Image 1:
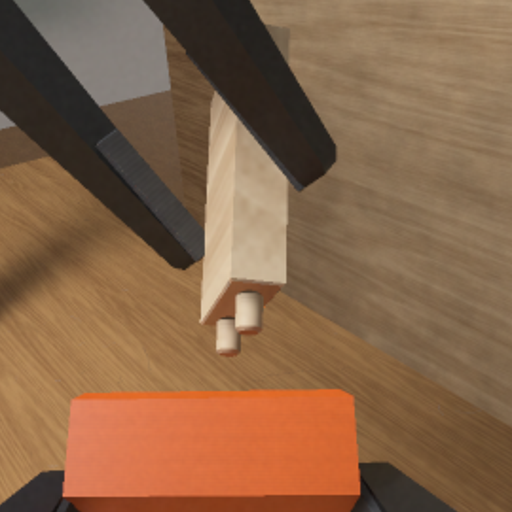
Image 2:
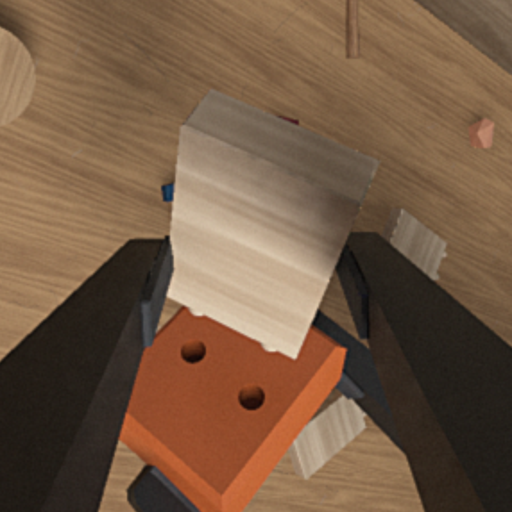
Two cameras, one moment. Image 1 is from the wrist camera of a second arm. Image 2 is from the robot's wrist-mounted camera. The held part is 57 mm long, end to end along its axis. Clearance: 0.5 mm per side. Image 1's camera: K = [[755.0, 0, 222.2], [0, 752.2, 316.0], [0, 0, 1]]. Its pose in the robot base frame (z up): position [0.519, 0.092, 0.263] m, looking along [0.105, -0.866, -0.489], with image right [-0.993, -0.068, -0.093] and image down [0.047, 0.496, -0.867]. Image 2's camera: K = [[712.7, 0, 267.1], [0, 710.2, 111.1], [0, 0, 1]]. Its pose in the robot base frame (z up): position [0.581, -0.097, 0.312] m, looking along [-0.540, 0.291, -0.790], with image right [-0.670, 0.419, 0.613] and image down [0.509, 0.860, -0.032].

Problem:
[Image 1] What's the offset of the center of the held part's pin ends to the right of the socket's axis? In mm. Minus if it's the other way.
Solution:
4.7
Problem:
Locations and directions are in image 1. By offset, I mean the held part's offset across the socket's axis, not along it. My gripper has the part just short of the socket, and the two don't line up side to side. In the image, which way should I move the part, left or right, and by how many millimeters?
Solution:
Left, 4.7 mm
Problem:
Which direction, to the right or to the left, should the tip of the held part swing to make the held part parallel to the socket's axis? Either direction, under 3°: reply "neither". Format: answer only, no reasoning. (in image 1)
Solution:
neither
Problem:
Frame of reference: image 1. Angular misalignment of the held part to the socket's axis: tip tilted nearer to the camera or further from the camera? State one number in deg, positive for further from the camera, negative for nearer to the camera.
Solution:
8
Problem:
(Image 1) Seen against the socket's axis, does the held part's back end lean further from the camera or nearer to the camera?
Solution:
Nearer
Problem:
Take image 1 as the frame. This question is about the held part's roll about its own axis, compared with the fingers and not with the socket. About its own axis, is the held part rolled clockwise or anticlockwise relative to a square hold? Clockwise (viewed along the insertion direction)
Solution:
Clockwise
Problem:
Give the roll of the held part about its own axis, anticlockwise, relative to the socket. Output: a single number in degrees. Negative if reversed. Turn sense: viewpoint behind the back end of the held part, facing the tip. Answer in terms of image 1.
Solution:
14
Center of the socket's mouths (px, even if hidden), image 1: [210, 420]
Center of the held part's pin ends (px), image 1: [237, 344]
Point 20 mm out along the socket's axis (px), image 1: [211, 313]
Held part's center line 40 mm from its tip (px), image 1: [244, 143]
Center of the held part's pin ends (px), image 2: [234, 324]
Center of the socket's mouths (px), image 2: [221, 373]
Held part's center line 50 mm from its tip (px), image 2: [273, 172]
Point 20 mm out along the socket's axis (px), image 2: [219, 326]
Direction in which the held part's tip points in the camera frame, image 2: [-0.15, 0.67, 0.72]
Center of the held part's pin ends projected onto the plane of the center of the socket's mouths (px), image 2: [235, 356]
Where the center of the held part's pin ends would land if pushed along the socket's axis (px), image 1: [238, 420]
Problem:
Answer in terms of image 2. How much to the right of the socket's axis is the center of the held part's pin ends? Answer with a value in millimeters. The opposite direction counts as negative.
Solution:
3.0
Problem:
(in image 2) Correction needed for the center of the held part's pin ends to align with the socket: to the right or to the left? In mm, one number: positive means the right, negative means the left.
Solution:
-3.0
